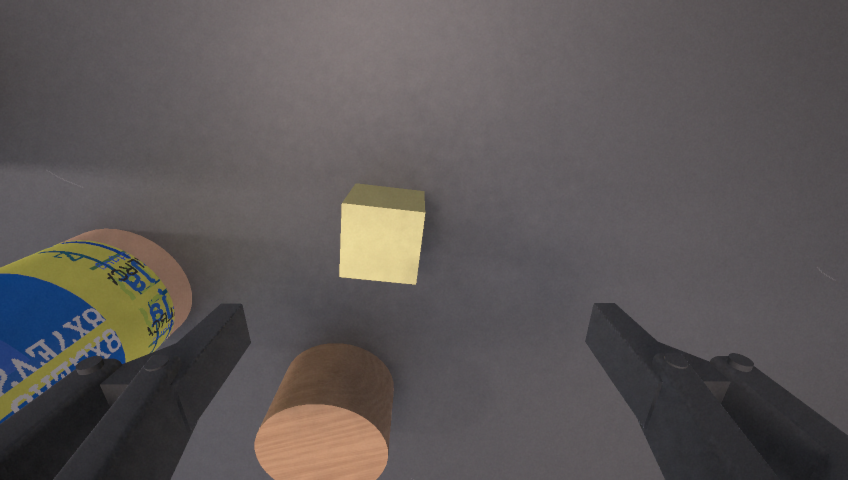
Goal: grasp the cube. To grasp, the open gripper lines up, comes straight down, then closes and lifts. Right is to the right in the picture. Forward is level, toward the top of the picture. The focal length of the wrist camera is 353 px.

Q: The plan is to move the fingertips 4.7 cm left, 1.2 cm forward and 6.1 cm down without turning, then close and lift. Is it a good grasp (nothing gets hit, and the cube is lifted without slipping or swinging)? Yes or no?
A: Yes

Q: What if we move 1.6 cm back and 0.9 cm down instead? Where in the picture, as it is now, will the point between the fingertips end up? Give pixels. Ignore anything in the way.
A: (419, 345)

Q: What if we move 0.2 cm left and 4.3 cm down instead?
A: (414, 263)
